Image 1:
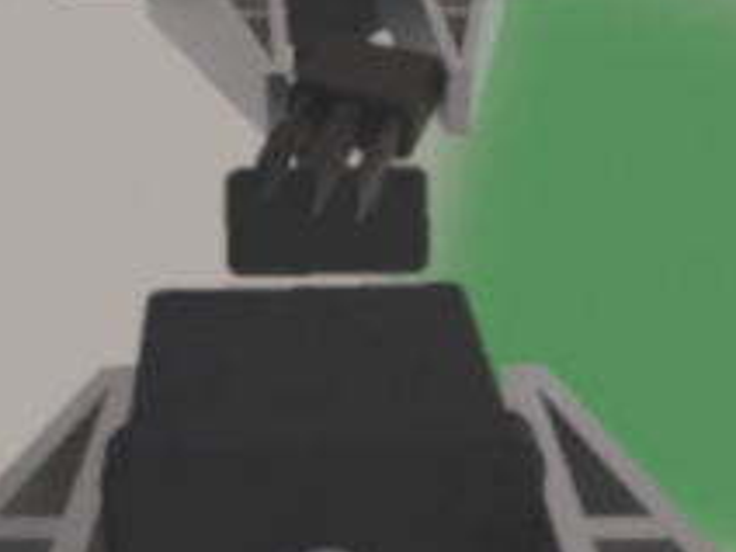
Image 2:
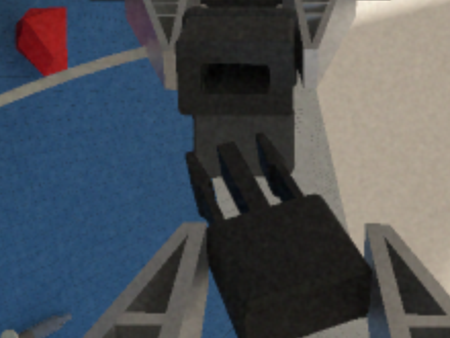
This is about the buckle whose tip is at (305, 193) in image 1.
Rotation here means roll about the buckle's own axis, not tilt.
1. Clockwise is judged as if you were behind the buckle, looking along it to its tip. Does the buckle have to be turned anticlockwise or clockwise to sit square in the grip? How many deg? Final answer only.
clockwise, 6°

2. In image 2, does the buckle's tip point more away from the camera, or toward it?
away

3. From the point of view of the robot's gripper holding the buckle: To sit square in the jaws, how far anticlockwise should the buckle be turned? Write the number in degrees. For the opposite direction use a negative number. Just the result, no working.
-6

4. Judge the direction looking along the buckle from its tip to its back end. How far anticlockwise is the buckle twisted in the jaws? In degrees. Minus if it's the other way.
-6

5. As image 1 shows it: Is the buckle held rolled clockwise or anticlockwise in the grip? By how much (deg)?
clockwise, 6°
